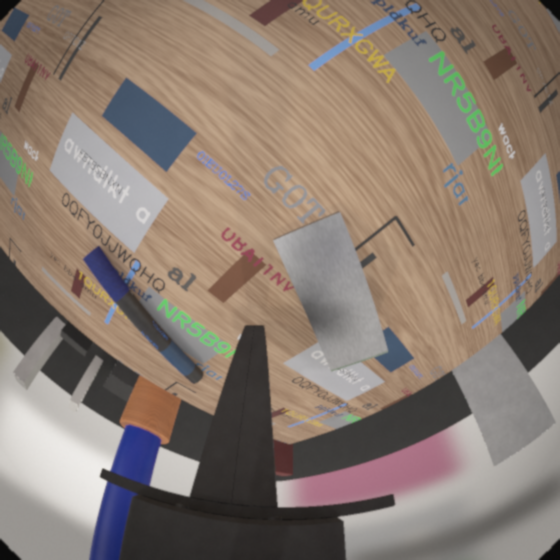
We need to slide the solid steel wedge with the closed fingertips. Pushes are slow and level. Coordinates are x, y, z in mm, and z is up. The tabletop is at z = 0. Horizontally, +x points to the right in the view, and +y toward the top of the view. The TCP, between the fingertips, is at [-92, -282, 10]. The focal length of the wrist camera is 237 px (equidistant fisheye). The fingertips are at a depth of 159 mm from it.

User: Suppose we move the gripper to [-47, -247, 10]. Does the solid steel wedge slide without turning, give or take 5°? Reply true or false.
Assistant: false
